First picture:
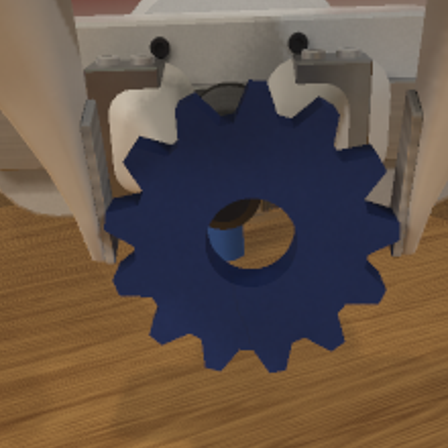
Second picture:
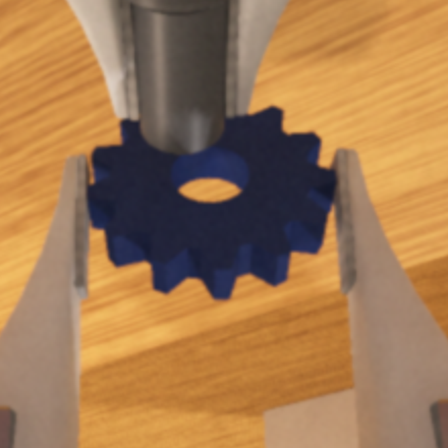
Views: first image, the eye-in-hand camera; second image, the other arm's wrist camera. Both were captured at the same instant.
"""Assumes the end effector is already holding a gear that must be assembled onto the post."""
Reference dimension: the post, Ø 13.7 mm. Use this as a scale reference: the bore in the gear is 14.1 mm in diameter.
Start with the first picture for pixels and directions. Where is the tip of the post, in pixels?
(222, 195)

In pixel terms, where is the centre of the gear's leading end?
(250, 227)

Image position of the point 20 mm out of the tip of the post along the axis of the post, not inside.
(219, 230)

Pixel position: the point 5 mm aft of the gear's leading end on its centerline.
(251, 237)

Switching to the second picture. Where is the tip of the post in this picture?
(182, 134)

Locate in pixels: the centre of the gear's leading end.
(209, 173)

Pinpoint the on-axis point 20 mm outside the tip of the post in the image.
(184, 216)

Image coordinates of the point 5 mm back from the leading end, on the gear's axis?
(209, 192)

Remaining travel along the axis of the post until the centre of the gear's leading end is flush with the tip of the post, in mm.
11 mm

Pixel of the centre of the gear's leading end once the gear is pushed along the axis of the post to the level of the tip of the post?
(210, 124)

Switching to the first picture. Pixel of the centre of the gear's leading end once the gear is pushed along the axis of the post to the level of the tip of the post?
(250, 208)

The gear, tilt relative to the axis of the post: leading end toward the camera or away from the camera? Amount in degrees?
0.0 degrees
